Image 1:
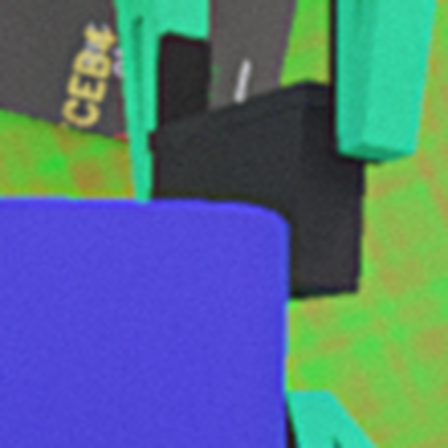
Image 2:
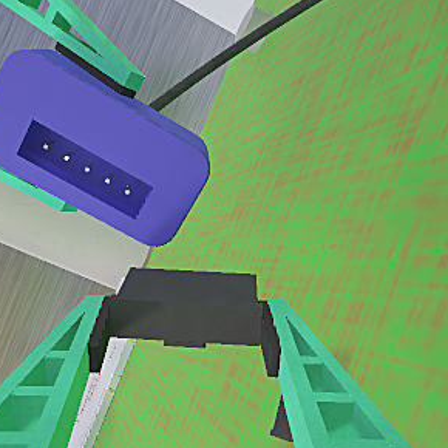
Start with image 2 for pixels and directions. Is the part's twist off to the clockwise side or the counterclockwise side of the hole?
counterclockwise

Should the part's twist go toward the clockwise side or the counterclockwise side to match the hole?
clockwise

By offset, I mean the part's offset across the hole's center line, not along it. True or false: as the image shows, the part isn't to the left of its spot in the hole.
True

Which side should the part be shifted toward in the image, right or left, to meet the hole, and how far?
Left, 25.1 mm

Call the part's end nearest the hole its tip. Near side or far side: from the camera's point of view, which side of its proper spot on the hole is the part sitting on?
Far side

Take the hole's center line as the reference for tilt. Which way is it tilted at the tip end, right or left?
right
